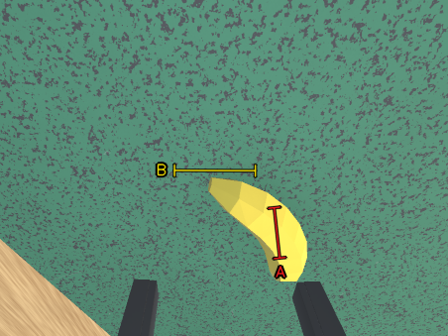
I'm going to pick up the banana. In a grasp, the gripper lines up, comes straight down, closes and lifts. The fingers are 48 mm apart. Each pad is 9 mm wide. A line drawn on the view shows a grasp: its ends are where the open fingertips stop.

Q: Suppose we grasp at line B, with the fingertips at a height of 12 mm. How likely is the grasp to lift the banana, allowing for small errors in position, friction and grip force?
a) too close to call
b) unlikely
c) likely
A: b
